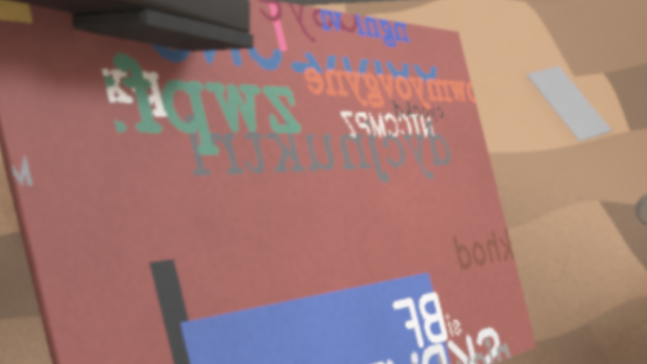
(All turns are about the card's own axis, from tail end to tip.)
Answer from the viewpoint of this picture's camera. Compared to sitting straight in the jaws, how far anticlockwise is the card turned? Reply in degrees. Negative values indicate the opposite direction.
13
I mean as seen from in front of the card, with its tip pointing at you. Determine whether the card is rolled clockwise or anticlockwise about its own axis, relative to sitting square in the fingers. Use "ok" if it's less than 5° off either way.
clockwise
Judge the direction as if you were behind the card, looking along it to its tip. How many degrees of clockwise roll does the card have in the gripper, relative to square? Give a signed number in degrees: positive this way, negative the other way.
-13
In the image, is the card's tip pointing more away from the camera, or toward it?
away
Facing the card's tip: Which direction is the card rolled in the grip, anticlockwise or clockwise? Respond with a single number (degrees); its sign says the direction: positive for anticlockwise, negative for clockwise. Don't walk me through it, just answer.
-13
